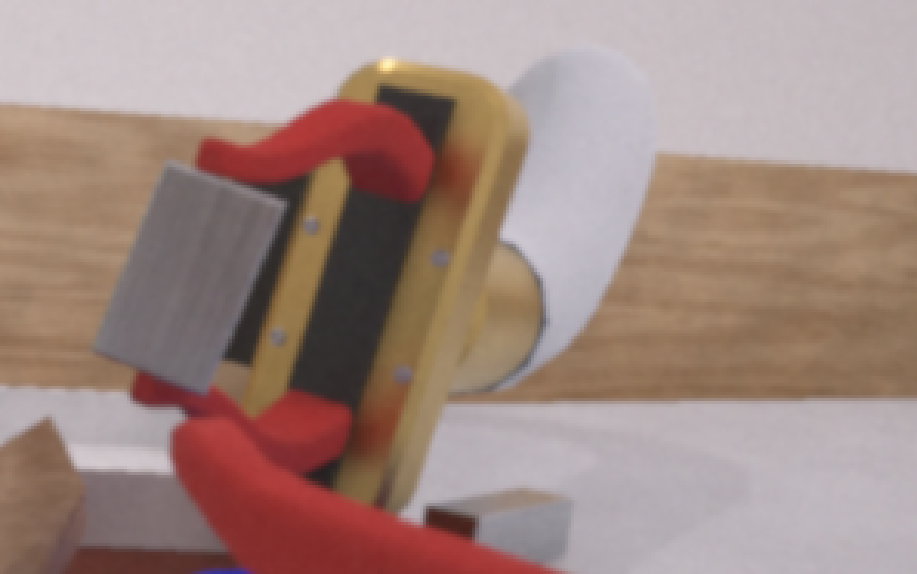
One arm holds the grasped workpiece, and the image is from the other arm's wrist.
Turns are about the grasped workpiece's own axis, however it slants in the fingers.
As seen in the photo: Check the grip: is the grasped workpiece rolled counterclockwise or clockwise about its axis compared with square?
clockwise
